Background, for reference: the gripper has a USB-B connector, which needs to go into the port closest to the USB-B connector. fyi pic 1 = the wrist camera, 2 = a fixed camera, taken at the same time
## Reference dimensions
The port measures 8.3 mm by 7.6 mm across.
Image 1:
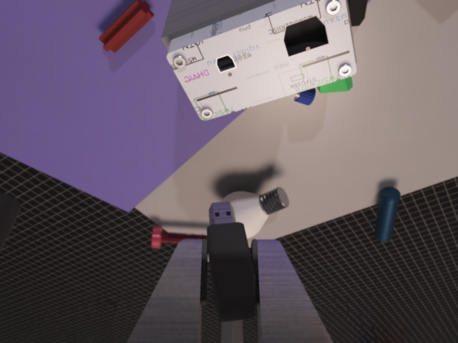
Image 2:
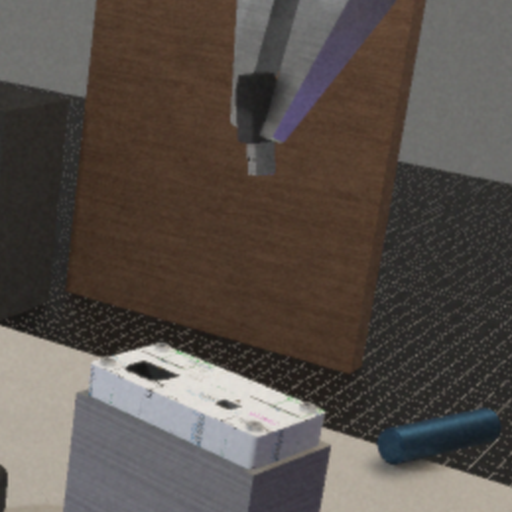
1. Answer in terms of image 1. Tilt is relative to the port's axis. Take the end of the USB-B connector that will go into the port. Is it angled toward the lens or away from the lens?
Away from the lens
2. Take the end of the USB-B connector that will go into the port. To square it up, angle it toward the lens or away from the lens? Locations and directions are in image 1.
Toward the lens
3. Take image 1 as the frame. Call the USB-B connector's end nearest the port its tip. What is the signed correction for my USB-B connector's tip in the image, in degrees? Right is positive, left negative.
8°
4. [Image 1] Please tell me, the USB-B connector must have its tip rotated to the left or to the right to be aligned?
To the right.
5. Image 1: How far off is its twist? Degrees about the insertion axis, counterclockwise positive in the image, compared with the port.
-22
